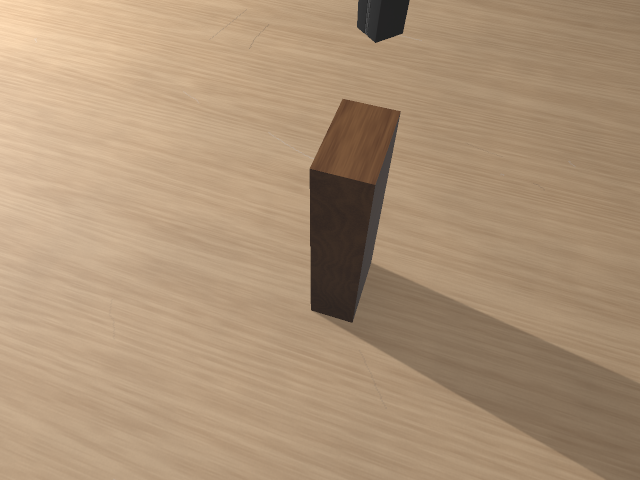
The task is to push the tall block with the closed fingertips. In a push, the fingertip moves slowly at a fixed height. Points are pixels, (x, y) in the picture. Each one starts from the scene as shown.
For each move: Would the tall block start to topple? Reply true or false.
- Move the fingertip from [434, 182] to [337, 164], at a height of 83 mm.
true
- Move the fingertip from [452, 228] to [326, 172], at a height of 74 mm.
true
